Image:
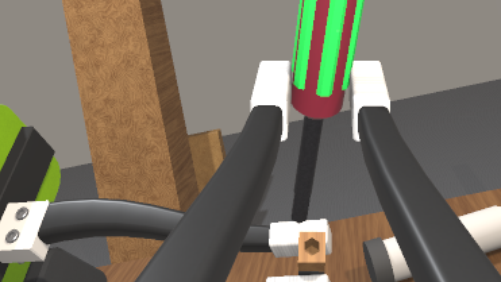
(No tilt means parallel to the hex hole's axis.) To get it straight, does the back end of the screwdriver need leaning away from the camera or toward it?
Toward the camera

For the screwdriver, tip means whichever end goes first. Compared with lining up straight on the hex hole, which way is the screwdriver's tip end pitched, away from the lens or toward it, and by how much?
Toward the lens, 16.5°

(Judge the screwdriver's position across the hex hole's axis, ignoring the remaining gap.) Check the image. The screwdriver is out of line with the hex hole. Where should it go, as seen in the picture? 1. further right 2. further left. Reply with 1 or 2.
1

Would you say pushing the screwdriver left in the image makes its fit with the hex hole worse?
Yes

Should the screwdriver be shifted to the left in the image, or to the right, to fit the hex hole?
It should be shifted to the right.

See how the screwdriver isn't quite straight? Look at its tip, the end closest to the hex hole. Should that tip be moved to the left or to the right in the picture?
Right

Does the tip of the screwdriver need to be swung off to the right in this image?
Yes.
